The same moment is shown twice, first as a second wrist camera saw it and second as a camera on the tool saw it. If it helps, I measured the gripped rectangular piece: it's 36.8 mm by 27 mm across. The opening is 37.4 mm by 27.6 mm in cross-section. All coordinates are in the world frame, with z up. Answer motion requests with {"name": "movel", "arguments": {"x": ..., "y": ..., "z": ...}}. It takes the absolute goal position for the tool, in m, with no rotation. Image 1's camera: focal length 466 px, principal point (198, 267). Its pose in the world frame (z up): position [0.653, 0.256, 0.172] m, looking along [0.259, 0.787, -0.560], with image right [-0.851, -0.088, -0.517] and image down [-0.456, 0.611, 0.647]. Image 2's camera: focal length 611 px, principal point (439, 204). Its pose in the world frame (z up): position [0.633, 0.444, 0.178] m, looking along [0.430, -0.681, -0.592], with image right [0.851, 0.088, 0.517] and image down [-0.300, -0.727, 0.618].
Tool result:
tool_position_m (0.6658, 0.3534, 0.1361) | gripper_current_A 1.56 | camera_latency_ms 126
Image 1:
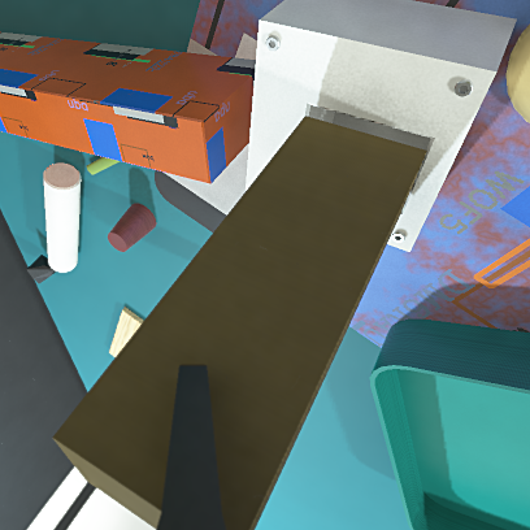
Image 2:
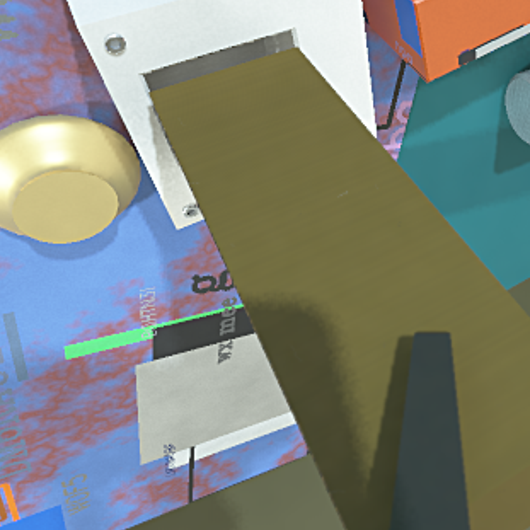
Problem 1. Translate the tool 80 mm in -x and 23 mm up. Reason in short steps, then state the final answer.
Now at (0.6658, 0.3534, 0.1361)
Move by (-0.0800, 0.0000, 0.0230)
x: 0.6658 - 0.0800 = 0.5858
y: 0.3534 + 0.0000 = 0.3534
z: 0.1361 + 0.0230 = 0.1591
Answer: {"name": "movel", "arguments": {"x": 0.5858, "y": 0.3534, "z": 0.1591}}

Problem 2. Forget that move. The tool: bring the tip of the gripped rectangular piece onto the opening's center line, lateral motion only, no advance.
{"name": "movel", "arguments": {"x": 0.6666, "y": 0.3542, "z": 0.1361}}
